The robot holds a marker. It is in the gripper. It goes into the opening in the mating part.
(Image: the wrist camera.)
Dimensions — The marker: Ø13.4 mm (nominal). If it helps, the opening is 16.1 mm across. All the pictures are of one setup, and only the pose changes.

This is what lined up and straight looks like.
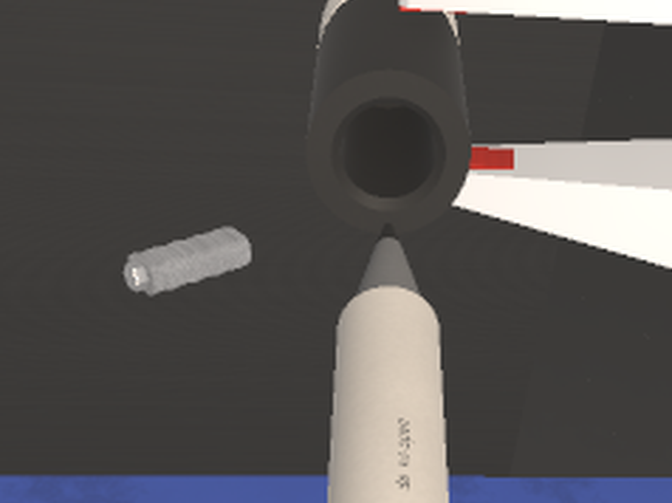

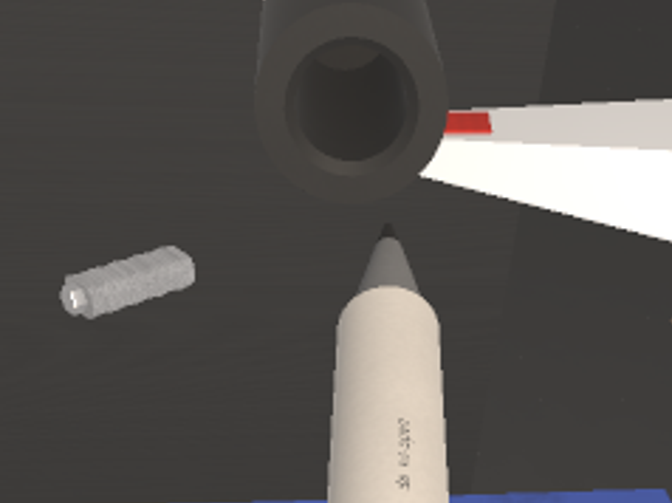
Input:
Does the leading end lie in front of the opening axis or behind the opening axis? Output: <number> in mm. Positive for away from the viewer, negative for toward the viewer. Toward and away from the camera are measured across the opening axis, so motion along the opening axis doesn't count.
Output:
17
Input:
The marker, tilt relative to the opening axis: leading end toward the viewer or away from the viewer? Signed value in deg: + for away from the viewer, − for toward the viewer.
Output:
-1
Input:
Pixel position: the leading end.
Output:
[388, 226]
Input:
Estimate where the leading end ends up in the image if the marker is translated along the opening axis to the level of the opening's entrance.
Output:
[387, 219]
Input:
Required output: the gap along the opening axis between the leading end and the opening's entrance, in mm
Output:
3 mm

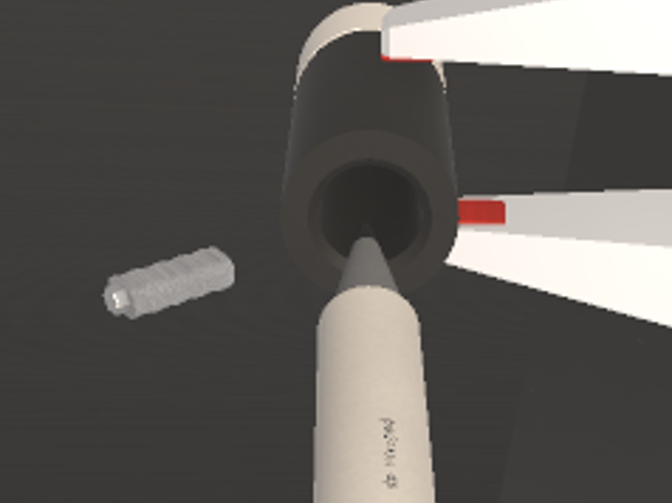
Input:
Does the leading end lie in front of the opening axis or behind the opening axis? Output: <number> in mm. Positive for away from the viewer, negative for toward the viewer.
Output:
-1
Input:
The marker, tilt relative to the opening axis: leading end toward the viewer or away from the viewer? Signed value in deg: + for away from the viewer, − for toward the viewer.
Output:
0
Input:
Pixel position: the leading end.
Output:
[365, 226]
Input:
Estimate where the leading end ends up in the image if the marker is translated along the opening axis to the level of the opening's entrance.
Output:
[365, 215]
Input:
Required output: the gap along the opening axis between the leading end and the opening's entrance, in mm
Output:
4 mm

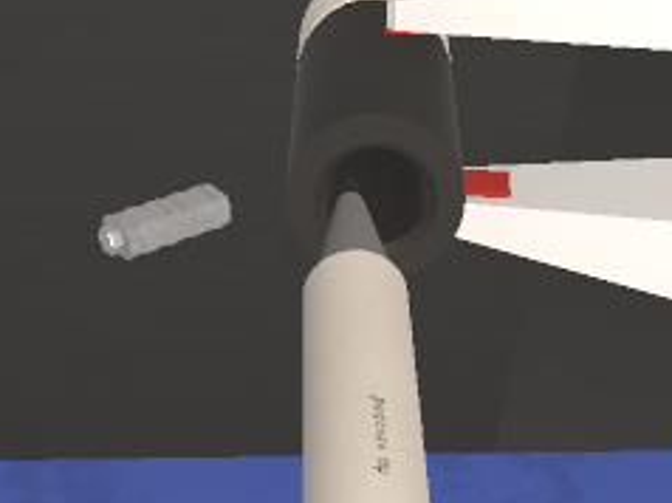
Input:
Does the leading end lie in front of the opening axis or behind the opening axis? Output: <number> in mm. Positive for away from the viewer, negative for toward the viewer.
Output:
-7
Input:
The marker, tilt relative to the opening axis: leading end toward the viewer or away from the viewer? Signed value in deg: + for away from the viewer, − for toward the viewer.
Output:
0
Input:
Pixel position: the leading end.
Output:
[349, 178]
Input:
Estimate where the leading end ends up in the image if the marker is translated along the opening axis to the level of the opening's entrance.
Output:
[349, 161]
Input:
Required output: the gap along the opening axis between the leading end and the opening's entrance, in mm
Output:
5 mm

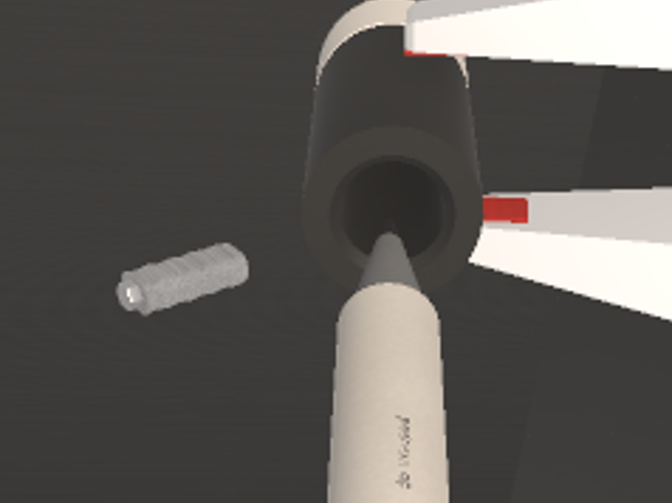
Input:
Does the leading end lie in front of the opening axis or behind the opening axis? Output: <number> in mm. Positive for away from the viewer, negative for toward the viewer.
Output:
0
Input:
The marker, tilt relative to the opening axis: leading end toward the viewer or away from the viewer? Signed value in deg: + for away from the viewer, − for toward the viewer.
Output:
0
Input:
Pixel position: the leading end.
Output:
[388, 222]
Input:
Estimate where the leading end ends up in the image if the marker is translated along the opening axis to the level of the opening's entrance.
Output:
[388, 217]
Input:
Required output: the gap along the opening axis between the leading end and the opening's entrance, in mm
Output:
1 mm

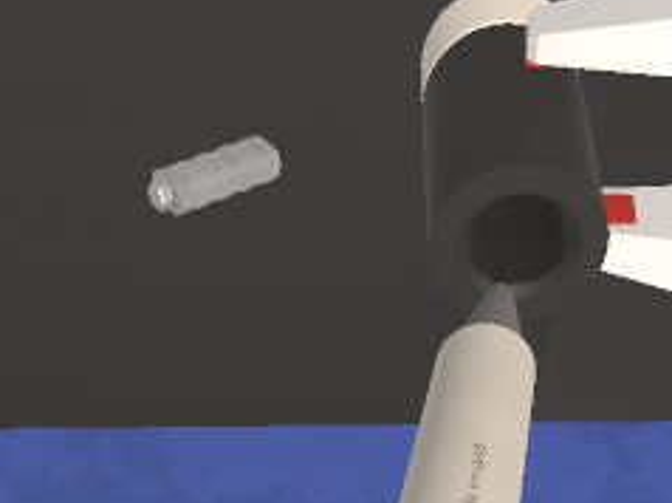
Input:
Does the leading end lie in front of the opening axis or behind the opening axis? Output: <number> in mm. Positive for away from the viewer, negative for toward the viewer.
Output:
3
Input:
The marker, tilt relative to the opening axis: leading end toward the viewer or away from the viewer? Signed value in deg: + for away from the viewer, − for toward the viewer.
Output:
13
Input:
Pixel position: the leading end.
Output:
[503, 273]
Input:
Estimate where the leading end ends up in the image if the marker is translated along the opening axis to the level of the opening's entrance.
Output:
[502, 267]
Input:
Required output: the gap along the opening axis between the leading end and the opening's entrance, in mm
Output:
2 mm

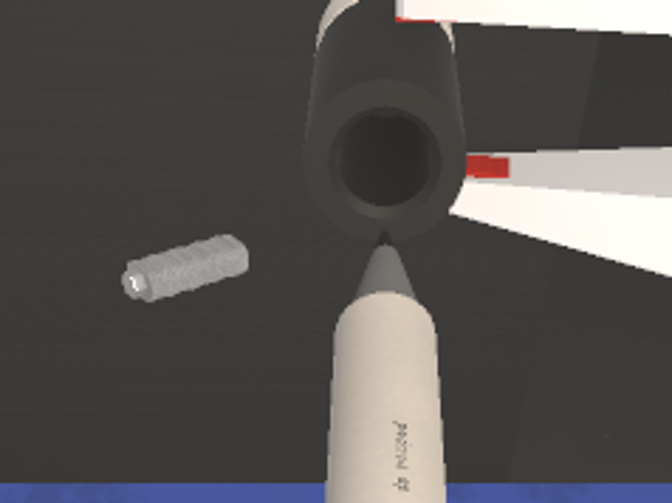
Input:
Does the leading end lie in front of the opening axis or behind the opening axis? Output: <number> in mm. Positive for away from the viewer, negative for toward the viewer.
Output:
0
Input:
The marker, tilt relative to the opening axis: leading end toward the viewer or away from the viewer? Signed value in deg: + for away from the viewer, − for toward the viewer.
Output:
0
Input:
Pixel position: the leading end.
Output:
[384, 234]
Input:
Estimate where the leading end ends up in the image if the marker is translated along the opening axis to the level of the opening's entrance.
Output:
[385, 162]
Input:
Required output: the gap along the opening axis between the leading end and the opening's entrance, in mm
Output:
25 mm

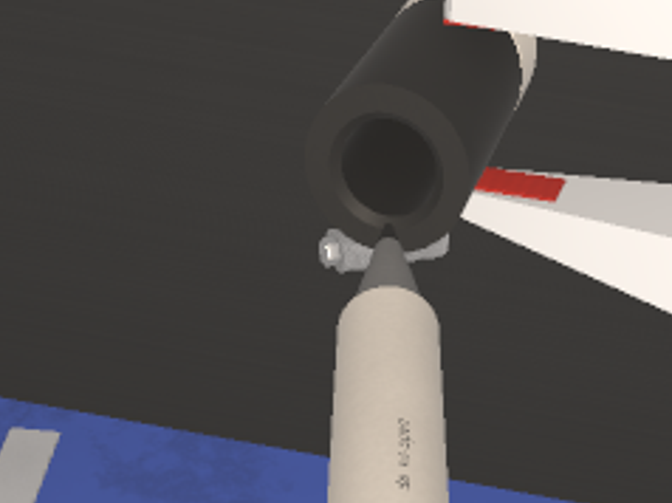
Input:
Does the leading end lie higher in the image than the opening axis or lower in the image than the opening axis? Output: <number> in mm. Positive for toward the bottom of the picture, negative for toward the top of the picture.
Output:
1
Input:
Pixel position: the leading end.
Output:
[388, 226]
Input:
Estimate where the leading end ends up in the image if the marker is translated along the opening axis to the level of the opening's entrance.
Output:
[414, 182]
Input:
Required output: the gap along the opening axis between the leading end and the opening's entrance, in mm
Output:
15 mm
